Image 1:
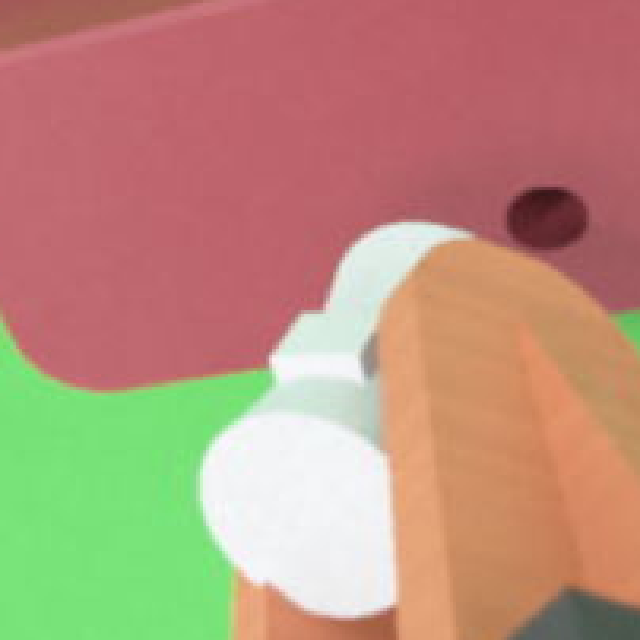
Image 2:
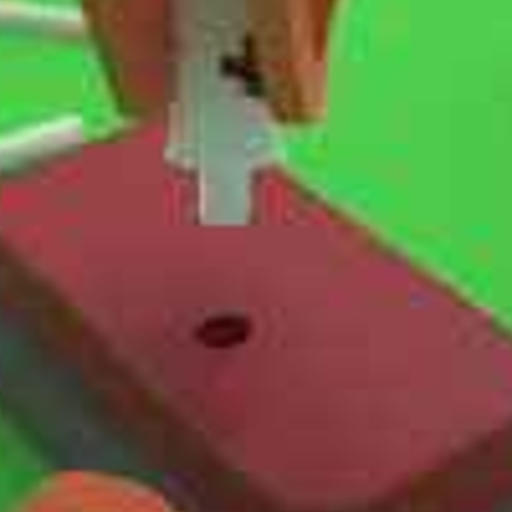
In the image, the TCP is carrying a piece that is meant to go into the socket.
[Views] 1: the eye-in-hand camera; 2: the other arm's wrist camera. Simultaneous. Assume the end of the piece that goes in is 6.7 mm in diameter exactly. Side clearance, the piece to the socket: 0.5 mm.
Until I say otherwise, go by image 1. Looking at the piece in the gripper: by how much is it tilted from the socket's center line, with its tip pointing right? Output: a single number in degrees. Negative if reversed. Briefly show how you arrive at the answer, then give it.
Tip at [455, 262]
30 mm back along its center line: [349, 448]
If it were straight, that would be at [464, 522]
The difference has a component of 108.3 px left
At about 14.14 px/mm, that's 108.3 / 14.14 = 7.7 mm
Its rear end leans asin(7.7 / 30) = 15° that way, so its tip points right
So: 15
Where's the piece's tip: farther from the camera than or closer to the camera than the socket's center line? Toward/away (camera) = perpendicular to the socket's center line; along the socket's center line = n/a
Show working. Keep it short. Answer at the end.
Image 1: tip at [455, 262], socket at [546, 219]
Image 2: tip at [225, 219], socket at [223, 331]
Let g be the gap along the axis, d the offset away from image 1's camera, and s the offset to the right in image 1
s ≈ -8.2 mm
In image 1 it looks 3.1 mm out along the axis: 0.6 g + 0.8 d + 0.03 s = 3.1
In image 2 it looks 15.3 mm out along the axis: 0.79 g - 0.21 d - 0.57 s = 15.3
Solving: g = 12.1 mm, d = -4.9 mm
So: closer
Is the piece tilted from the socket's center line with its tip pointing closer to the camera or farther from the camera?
farther
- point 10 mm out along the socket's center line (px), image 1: [554, 286]
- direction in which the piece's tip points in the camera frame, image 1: [0.47, -0.36, 0.81]
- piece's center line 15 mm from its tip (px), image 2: [224, 112]
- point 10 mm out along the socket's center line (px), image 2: [217, 272]
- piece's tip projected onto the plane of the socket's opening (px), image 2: [232, 290]
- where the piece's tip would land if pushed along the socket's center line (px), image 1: [453, 181]
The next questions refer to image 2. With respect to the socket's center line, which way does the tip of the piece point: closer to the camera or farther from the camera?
closer
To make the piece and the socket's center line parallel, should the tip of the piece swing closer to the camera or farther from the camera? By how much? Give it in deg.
18° farther
